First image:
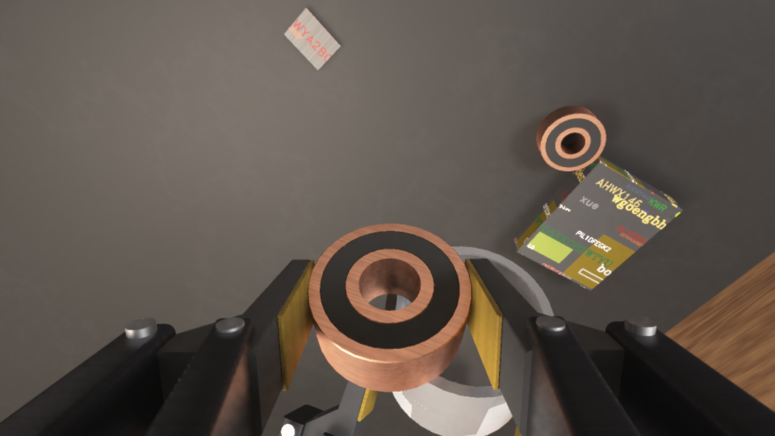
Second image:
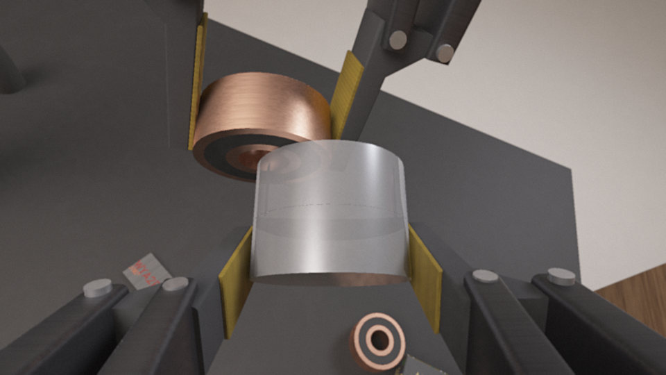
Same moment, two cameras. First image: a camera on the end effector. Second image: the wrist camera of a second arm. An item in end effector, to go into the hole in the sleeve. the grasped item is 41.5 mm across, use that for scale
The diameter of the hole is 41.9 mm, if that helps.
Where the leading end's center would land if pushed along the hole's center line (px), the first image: (389, 317)
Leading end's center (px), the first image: (389, 317)
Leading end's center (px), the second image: (263, 161)
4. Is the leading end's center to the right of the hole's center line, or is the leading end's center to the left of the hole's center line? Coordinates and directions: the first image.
Left
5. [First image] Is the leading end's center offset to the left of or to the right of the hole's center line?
Left
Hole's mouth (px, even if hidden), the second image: (330, 173)
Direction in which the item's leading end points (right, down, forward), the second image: [0.00, 0.94, -0.34]
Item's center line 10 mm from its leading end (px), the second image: (265, 132)
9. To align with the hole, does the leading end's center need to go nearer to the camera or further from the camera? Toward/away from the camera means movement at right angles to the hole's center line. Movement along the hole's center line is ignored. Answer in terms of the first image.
Further
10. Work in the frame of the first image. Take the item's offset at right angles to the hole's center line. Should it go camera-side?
No.
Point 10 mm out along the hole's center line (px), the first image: (473, 292)
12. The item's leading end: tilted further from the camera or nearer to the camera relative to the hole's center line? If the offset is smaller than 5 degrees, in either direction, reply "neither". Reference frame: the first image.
neither
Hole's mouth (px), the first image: (468, 311)
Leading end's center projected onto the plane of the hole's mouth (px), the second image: (263, 161)
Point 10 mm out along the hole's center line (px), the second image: (330, 146)
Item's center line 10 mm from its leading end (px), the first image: (389, 298)
